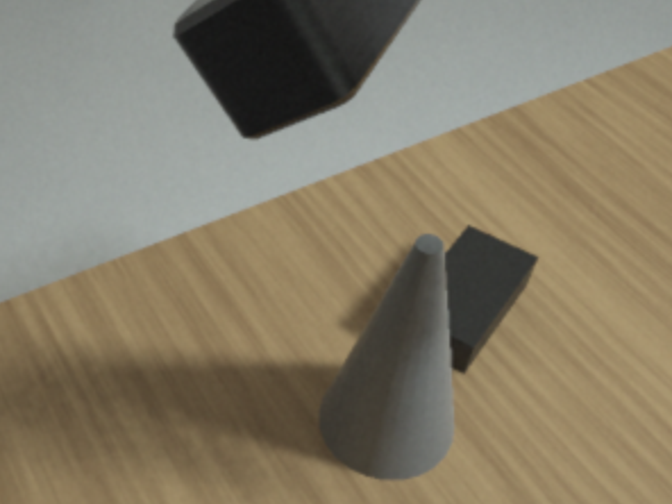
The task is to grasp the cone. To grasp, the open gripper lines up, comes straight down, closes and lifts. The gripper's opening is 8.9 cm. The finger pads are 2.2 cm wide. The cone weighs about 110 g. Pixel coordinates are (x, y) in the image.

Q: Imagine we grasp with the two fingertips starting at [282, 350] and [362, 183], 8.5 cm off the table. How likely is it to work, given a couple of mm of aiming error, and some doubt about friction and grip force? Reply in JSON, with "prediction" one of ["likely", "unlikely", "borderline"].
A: {"prediction": "unlikely"}
